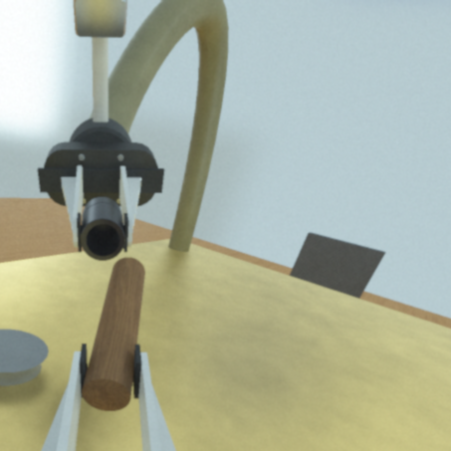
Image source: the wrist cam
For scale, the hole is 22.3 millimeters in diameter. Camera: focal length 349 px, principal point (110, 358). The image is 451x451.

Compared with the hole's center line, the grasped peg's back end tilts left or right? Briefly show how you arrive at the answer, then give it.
Tip at (128, 272)
50 mm back along its center line: (120, 318)
If it were straight, that would be at (134, 319)
The difference has a component of 14.3 px left
At about 1.82 px/mm, that's 14.3 / 1.82 = 7.9 mm
Its back end leans asin(7.9 / 50) = 9° that way, so its tip points right
Answer: left

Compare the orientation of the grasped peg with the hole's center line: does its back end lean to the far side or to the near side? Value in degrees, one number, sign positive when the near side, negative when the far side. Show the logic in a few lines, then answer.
If it were straight, the grasped peg would be seen about 30° from end-on
It's seen about 30° from end-on
Its back end leans 30 - 30 = 0°
Answer: 0

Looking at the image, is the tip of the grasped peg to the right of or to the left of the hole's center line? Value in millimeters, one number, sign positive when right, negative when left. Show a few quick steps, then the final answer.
Tip at (128, 272), hole at (102, 240)
Gap along the axis ≈ 15.7 mm
Pushed straight in, it lands at (127, 260)
Its miss has a component of 22.6 px right
Scale that way ≈ 1.49 px/mm
Offset = 22.6 / 1.49 = 15.2 mm
Answer: 15.2

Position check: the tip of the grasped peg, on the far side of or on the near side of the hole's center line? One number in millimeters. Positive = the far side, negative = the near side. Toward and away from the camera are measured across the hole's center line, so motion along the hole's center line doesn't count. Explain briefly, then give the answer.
Tip at (128, 272), hole at (102, 240)
Gap along the axis ≈ 15.7 mm
Pushed straight in, it lands at (127, 260)
Its miss has a component of 22.0 px to the far side
Scale that way ≈ 1.39 px/mm
Offset = 22.0 / 1.39 = 15.8 mm
Answer: 15.8
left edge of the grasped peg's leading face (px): (112, 272)
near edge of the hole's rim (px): (101, 224)
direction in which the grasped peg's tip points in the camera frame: [0.13, -0.69, 0.71]
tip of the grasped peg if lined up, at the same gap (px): (103, 252)
